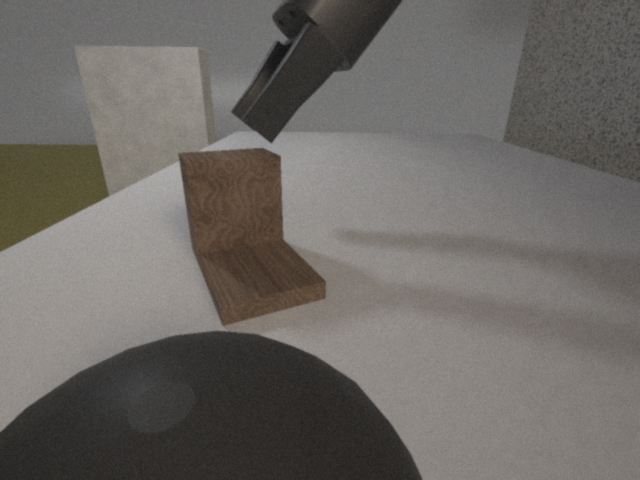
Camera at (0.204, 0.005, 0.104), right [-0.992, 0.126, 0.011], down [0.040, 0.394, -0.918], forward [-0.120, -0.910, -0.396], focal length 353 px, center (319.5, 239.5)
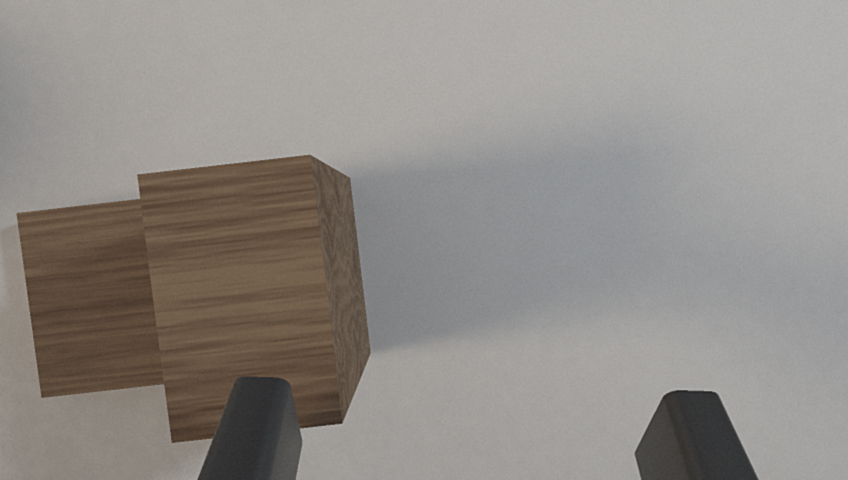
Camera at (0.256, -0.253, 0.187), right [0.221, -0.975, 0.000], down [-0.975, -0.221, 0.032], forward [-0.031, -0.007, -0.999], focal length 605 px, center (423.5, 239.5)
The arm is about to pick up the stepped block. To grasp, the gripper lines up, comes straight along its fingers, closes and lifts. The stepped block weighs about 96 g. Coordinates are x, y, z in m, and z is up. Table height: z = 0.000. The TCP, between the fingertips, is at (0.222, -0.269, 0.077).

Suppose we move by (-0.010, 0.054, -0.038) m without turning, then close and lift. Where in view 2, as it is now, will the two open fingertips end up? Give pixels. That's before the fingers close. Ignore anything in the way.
(105, 354) and (366, 363)

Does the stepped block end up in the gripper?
Yes.

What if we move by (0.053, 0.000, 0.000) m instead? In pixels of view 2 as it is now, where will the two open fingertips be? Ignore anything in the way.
(360, 132) and (715, 143)

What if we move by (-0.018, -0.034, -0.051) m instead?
(447, 448) and (687, 455)
